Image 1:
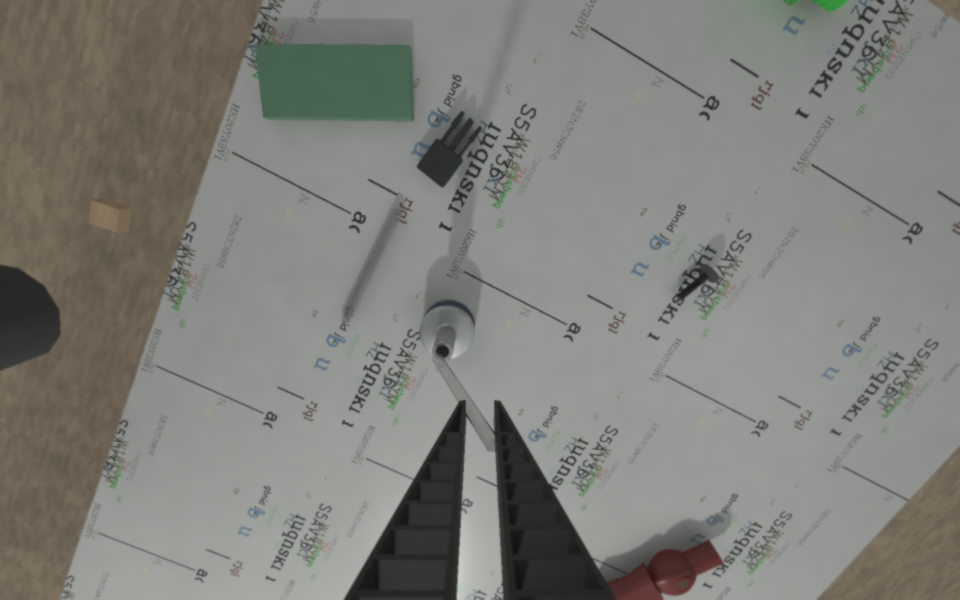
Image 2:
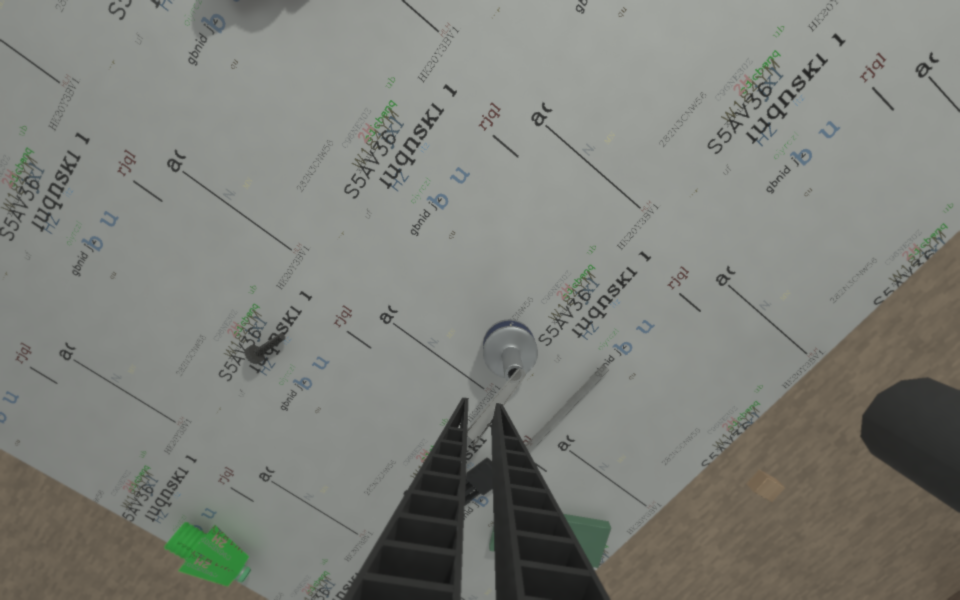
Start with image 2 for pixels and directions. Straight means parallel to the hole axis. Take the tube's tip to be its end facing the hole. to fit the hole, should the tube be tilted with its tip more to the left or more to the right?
left
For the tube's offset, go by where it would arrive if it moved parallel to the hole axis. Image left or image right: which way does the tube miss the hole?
Image right
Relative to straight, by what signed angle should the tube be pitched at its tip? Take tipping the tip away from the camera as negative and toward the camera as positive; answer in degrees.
+10°
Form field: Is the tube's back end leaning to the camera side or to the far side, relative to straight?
The back end leans 10° to the camera side.
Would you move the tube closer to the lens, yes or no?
No
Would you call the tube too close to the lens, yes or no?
Yes
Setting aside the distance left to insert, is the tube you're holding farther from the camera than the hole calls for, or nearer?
Nearer
